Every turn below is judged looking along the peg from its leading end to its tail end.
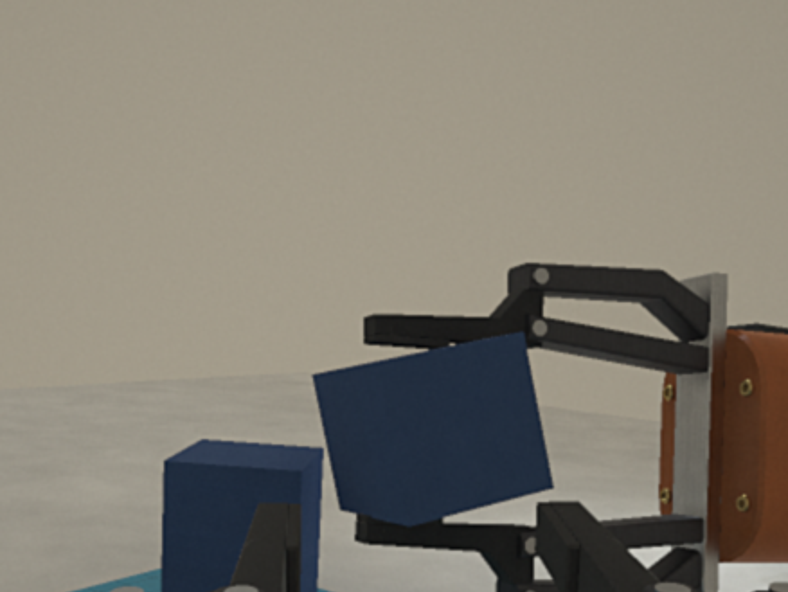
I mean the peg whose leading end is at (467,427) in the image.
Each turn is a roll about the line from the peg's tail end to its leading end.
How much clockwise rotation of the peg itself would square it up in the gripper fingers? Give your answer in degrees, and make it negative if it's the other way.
14.7

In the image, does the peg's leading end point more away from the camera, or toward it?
toward
